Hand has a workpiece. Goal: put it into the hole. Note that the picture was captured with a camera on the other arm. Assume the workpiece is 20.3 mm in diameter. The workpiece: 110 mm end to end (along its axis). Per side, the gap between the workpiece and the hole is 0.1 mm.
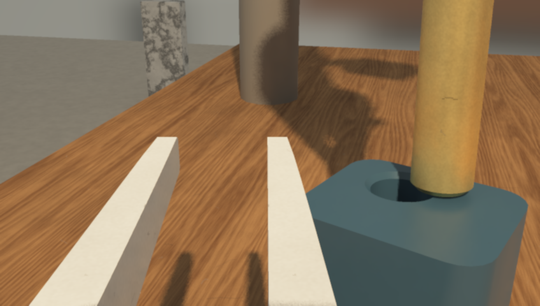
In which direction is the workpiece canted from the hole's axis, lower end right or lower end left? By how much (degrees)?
2° right
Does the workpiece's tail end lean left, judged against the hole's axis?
Yes
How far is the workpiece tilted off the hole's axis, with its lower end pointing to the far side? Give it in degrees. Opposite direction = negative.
-4
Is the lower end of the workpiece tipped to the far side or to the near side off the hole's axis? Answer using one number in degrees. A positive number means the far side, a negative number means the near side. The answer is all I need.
-4
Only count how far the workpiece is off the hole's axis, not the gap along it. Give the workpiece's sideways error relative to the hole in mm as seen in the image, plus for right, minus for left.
+13.0 mm
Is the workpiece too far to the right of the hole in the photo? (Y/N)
Y
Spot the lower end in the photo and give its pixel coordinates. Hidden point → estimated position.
[440, 187]
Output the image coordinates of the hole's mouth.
[400, 185]
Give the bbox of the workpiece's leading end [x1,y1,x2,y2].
[415, 179, 466, 197]
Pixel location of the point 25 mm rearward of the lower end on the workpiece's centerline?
[447, 115]
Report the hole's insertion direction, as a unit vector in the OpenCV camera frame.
[0.01, 0.93, 0.37]
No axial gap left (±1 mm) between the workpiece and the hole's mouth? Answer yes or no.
Yes
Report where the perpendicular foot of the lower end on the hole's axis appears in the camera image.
[401, 184]
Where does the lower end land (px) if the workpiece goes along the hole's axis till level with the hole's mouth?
[440, 189]
